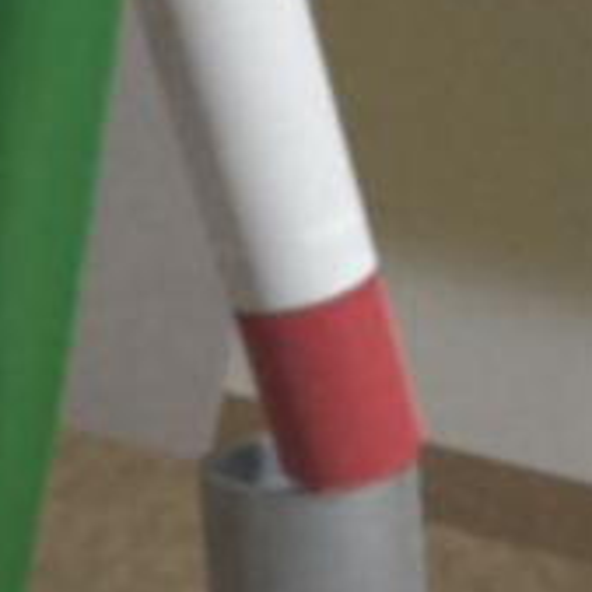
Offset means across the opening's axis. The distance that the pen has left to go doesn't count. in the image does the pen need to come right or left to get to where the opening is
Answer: left
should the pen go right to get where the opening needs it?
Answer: no
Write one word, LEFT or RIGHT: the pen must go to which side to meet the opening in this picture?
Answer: LEFT
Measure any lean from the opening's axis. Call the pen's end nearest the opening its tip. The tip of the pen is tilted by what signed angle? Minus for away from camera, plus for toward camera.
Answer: -10°
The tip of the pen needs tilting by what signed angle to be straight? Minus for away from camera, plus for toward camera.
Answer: +10°
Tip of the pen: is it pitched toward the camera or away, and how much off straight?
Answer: Away, 10°
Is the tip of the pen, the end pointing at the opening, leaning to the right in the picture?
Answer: Yes
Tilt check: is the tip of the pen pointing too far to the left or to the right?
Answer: right
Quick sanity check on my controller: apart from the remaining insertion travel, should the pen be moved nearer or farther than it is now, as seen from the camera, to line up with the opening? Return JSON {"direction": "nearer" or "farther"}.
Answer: {"direction": "farther"}
